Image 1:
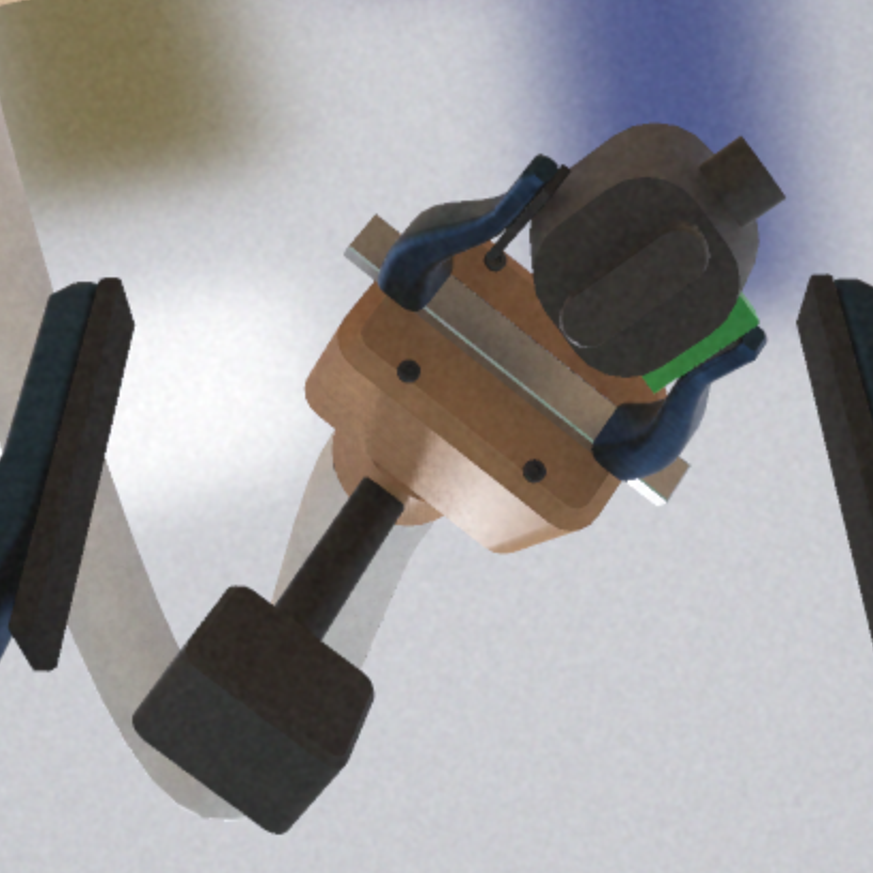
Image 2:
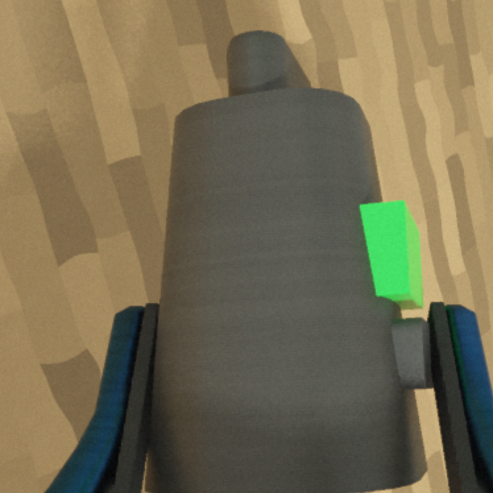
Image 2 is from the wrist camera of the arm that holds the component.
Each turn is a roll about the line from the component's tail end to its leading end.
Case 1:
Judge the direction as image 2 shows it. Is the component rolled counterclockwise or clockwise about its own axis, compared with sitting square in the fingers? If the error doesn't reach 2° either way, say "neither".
counterclockwise
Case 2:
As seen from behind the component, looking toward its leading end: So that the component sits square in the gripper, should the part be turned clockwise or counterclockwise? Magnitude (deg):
clockwise, 14.6°
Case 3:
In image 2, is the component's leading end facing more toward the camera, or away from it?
away
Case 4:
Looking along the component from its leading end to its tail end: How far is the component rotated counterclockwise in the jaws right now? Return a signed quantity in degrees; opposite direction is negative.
-14.6
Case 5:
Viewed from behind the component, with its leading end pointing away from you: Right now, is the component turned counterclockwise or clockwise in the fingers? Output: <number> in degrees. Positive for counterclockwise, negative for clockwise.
14.6
